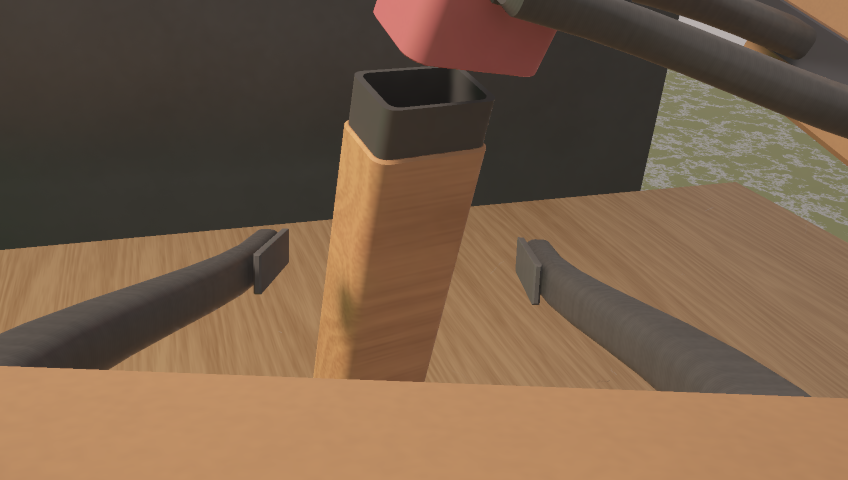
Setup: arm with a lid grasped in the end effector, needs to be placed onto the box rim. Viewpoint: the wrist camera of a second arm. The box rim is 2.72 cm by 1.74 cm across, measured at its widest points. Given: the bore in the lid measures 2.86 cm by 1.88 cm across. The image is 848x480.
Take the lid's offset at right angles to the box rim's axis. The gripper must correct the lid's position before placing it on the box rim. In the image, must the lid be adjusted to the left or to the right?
To the left

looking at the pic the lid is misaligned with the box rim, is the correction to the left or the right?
to the left

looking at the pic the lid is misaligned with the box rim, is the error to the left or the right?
to the right

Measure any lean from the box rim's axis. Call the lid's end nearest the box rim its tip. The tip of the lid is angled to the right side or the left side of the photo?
It is angled to the left side.

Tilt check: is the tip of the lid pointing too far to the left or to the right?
left

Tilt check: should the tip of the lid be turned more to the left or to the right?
right

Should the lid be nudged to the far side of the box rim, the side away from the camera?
Yes

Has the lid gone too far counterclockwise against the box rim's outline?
No

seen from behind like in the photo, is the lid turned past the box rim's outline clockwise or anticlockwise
clockwise
